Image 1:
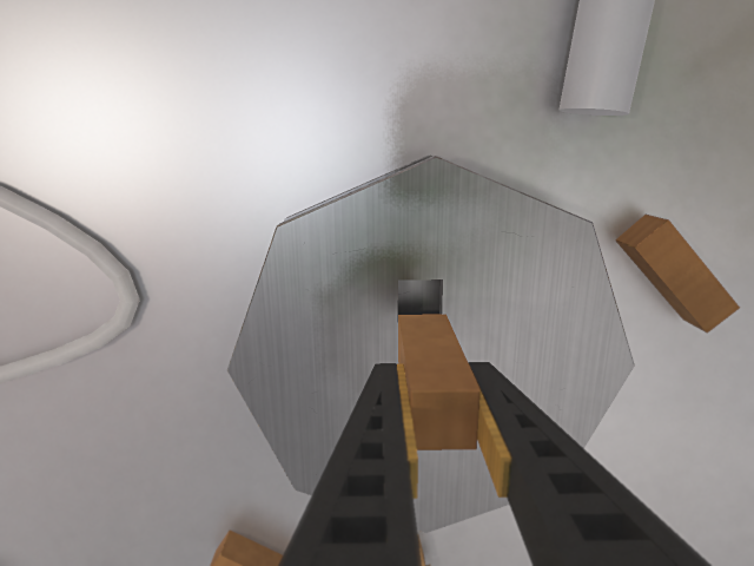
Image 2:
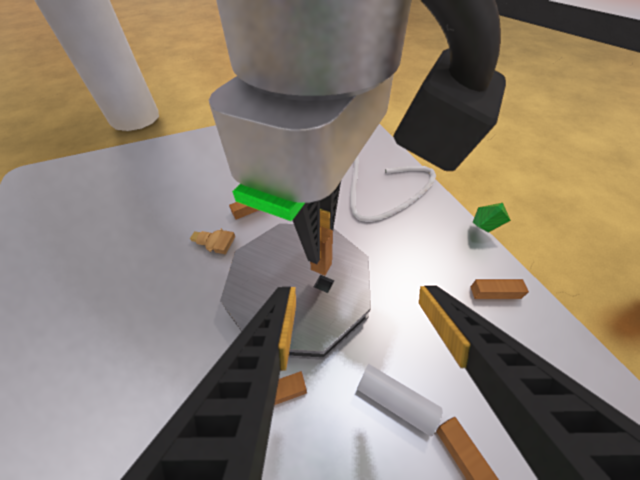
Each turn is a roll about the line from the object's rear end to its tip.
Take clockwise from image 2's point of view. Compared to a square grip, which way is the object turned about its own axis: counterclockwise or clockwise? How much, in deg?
0 deg

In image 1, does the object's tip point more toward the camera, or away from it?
Away

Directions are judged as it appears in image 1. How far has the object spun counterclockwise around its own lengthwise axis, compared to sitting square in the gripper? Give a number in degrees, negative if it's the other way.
0
